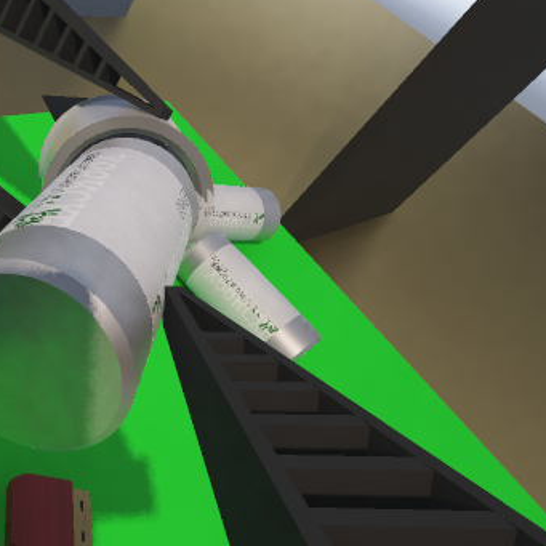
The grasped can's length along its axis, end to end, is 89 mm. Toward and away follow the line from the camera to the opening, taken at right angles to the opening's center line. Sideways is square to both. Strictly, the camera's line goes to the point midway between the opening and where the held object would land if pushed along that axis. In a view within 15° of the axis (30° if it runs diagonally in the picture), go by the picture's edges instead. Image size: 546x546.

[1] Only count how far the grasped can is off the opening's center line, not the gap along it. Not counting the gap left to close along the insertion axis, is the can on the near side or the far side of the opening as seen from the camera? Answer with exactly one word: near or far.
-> near
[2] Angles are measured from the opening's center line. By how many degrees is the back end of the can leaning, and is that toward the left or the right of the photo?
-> 19.7°, toward the left.
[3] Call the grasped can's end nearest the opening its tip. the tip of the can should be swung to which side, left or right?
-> left
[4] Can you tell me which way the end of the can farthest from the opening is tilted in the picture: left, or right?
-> Left
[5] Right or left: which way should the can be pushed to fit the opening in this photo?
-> It should be pushed to the left.
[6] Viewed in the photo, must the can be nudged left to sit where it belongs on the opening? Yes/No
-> Yes
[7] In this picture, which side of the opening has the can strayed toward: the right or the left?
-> It has strayed toward the right.
